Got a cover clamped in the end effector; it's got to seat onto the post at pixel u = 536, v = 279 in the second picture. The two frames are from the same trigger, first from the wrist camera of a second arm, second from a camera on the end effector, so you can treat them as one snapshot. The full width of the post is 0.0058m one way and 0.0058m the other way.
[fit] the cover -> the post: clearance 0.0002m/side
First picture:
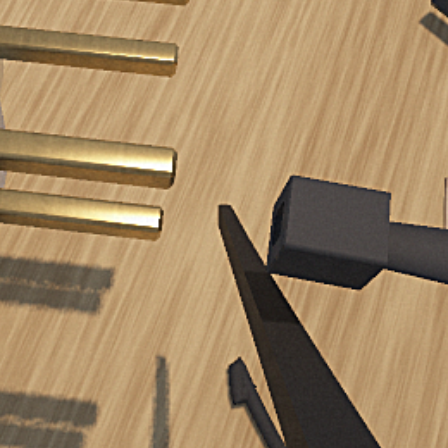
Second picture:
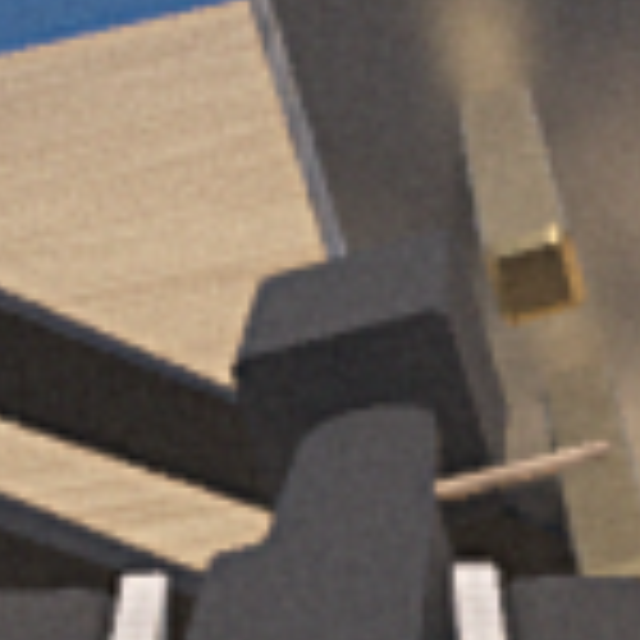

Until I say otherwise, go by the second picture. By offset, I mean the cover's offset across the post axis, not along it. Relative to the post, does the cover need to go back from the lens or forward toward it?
Back from the lens, 2.3 mm.
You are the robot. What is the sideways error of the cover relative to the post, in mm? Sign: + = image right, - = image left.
-10.0 mm
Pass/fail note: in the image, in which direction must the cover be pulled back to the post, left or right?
Right
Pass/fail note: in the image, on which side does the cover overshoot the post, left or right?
Left
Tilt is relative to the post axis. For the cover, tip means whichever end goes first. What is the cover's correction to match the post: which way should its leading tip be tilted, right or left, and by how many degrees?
Left, 4 degrees
